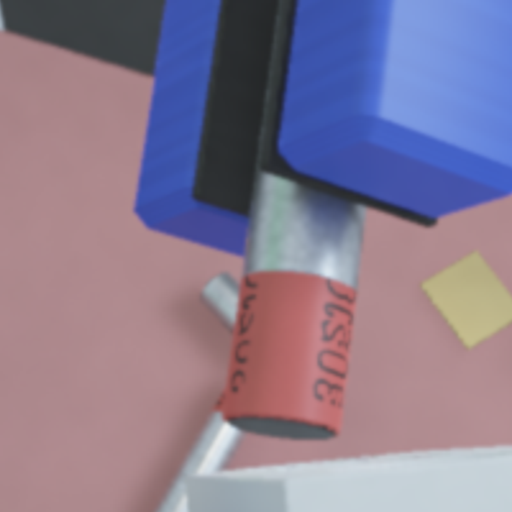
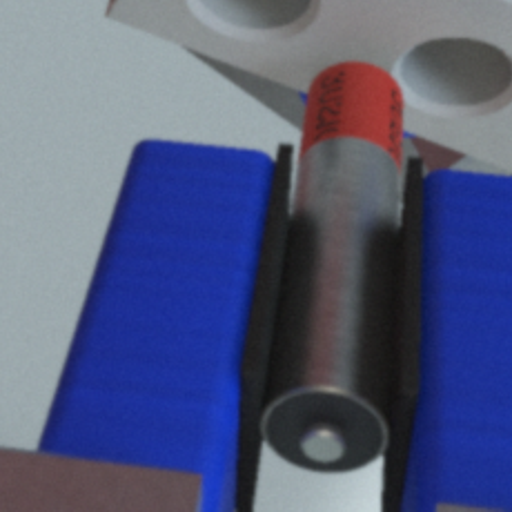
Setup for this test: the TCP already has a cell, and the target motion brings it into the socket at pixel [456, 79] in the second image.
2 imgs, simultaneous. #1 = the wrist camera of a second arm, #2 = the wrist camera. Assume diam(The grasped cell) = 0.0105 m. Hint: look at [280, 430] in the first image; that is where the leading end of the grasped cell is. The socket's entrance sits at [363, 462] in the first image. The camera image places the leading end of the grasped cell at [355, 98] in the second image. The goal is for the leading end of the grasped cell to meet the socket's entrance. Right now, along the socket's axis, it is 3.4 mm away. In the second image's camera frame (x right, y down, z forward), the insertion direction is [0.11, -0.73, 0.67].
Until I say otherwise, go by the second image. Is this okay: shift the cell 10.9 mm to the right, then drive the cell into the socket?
Not yet. Tilt the cell's rear end 15.4° further from the camera, pivoting on its tip. Then make that move, and slide it straight in.
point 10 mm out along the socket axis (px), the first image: [350, 340]
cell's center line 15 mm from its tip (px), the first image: [301, 266]
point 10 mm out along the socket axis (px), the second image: [455, 154]
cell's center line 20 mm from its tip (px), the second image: [343, 225]
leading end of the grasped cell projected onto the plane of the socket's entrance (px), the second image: [357, 73]
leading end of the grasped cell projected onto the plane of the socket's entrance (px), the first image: [284, 468]
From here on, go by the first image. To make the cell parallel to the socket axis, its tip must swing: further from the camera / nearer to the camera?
further
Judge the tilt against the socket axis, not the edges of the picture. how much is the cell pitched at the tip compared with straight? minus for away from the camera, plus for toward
+9.0°
